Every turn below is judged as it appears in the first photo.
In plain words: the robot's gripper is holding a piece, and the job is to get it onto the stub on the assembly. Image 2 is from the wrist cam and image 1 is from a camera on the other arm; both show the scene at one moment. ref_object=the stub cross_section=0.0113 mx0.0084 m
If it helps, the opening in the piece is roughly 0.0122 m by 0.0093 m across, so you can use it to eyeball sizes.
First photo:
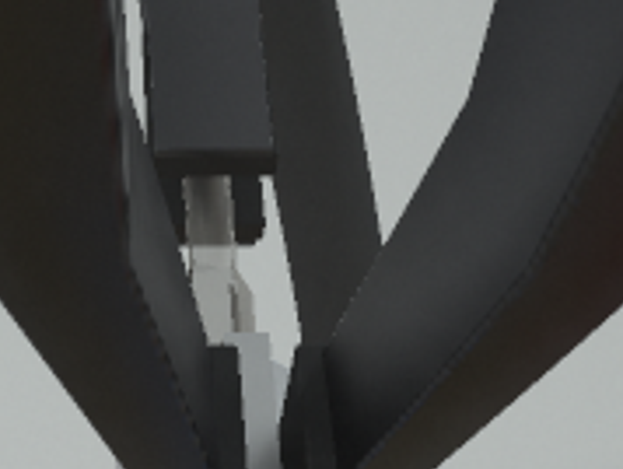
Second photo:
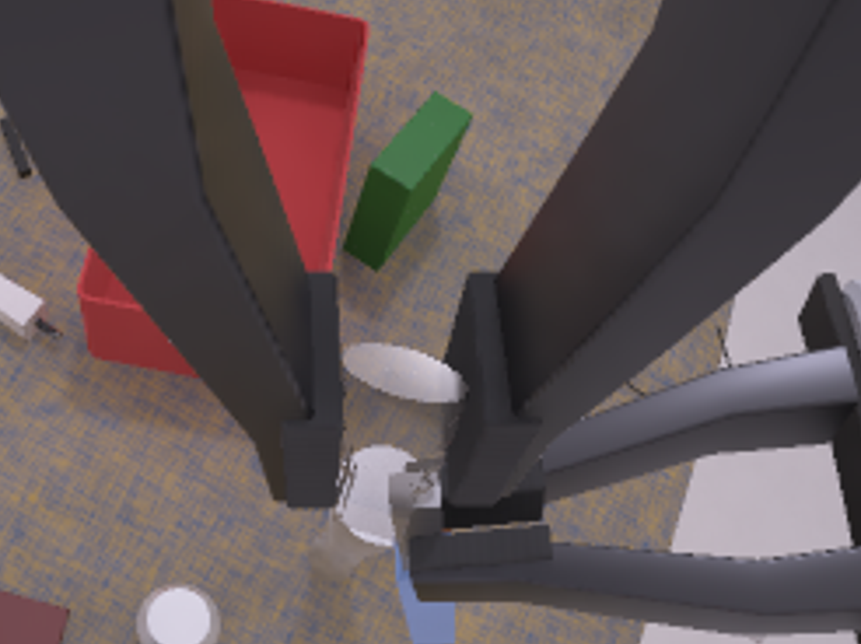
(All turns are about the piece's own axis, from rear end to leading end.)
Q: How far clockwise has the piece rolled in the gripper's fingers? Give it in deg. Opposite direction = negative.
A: -20

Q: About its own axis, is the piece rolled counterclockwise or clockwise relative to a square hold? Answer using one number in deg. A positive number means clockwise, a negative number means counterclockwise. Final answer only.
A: -20
